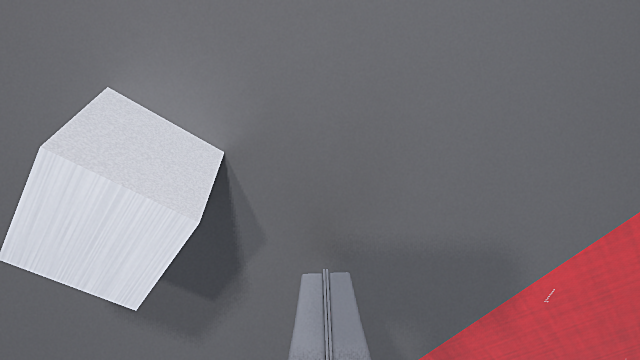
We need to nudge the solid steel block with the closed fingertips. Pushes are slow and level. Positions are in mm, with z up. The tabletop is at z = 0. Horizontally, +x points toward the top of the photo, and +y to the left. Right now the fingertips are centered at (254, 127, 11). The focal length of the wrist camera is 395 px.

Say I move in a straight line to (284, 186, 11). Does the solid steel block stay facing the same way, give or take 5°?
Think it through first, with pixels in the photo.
The push goes from (326, 285) to (114, 216).
In the photo, it goes mostly left.
The center of mass is at (122, 200). Projected to the push's height, it's at (128, 191).
The push's line passes below the center of mass.
Pushing left, below the center of mass, turns it clockwise.
Answer: No
